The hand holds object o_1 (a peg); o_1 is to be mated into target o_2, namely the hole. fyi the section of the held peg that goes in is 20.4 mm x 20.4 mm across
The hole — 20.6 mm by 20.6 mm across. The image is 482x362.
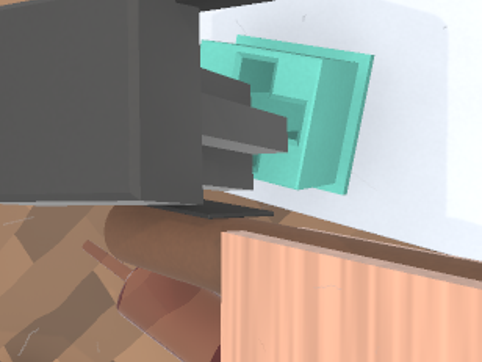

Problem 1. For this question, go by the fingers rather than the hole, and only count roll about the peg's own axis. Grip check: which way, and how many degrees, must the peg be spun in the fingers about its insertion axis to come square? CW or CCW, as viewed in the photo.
CW 5°
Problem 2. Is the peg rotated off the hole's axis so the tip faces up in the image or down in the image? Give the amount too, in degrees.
down, 6°
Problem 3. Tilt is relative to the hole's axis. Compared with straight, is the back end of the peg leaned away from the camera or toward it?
Toward the camera
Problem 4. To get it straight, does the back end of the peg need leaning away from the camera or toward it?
Away from the camera
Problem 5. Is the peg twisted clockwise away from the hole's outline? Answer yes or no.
No
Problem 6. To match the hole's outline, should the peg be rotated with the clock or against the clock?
with
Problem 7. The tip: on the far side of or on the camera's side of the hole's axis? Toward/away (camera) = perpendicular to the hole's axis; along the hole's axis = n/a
far side
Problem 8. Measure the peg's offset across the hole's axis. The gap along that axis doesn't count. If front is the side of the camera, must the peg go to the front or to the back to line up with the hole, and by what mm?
To the front, 1.3 mm.
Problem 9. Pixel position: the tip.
(235, 137)
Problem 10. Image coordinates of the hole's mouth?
(246, 111)
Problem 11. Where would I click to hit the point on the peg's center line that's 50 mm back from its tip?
(99, 108)
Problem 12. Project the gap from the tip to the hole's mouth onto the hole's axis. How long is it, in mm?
2.7 mm
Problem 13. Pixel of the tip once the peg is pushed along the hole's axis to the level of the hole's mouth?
(241, 137)
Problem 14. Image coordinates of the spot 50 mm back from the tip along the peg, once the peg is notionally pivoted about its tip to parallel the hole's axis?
(88, 146)
